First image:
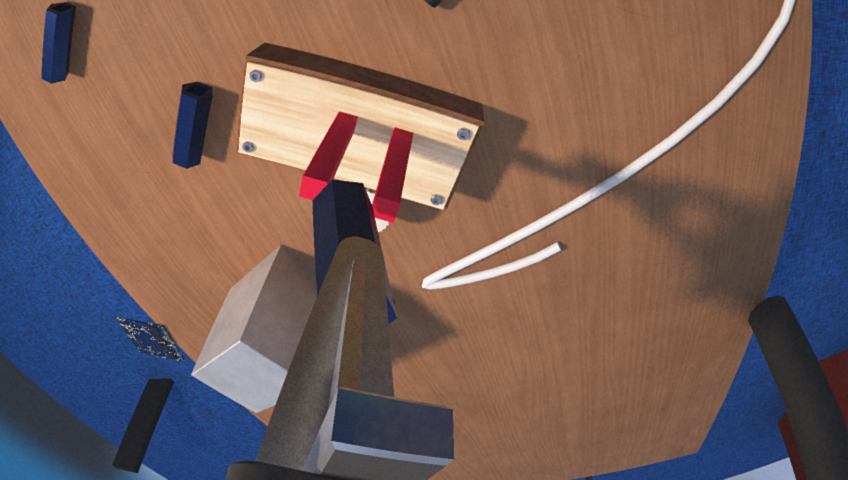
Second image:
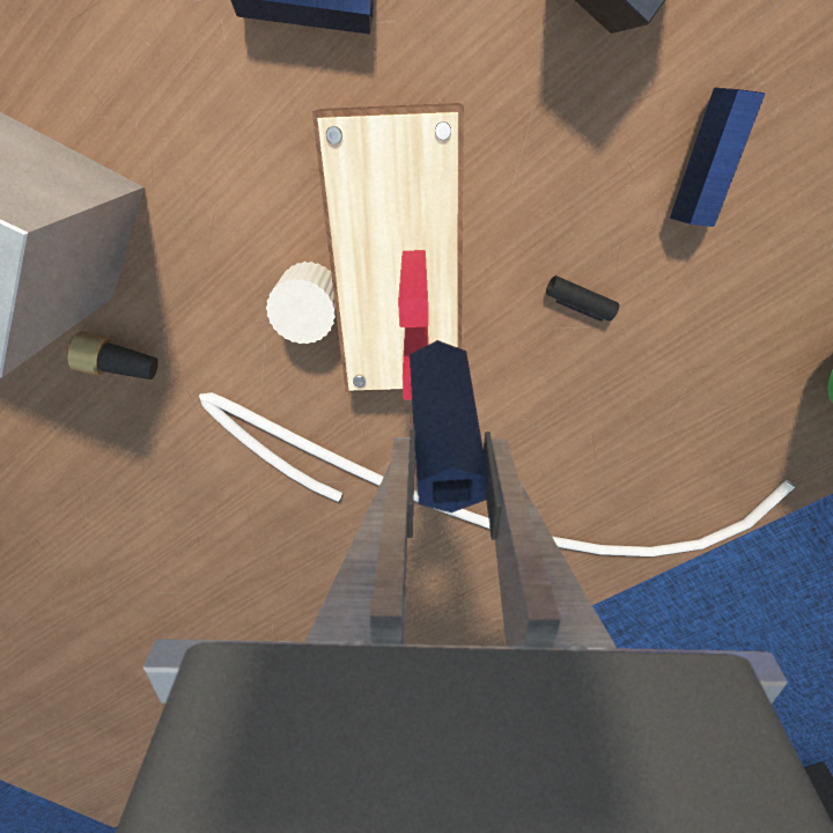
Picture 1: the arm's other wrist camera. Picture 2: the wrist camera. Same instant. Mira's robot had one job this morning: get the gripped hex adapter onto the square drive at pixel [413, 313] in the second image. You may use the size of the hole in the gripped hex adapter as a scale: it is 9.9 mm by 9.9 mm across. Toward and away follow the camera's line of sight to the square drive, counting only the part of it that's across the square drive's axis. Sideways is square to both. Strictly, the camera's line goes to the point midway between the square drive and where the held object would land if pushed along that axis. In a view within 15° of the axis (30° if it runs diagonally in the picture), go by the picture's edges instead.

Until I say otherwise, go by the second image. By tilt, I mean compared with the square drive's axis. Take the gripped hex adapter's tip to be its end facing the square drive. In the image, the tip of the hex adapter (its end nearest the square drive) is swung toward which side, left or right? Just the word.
left
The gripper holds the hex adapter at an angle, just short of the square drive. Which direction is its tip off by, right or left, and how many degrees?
Left, 2.3 degrees
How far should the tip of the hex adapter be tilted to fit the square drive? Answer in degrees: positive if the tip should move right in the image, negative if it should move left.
+2.3°
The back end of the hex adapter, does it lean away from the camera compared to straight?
Yes
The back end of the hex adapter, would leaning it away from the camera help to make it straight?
No
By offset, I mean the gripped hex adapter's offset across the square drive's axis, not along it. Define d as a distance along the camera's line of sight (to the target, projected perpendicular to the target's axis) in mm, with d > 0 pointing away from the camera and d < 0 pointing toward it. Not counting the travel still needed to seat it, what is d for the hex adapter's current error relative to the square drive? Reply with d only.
12.4
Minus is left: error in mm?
7.0 mm
